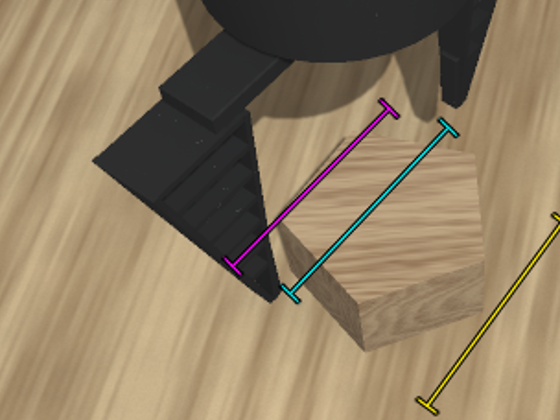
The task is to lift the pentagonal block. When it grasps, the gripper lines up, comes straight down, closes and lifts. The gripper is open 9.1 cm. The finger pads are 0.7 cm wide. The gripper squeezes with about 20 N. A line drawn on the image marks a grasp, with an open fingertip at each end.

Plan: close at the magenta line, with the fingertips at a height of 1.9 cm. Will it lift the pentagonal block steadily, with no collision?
No.
